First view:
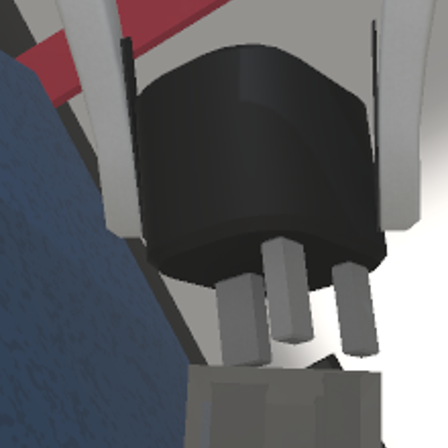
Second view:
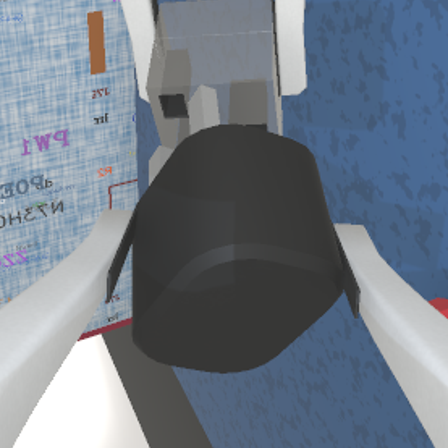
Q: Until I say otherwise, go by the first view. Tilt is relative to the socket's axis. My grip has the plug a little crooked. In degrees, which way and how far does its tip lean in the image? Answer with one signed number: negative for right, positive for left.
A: -8°
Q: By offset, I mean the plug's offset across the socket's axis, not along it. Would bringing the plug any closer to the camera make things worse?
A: Yes
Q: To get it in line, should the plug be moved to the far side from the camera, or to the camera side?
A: To the far side from the camera, 4.2 mm.
